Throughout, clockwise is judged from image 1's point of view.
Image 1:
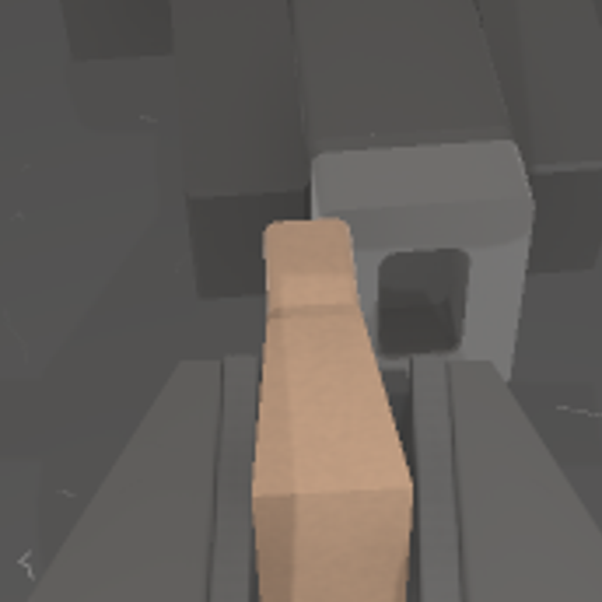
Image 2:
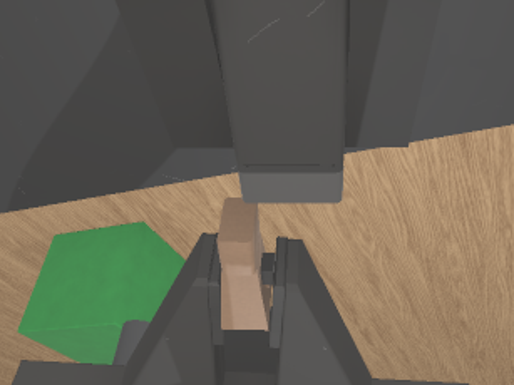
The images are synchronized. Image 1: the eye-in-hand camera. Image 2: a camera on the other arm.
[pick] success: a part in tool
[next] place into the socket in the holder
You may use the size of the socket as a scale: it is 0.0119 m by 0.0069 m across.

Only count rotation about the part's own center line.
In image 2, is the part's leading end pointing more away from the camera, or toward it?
toward
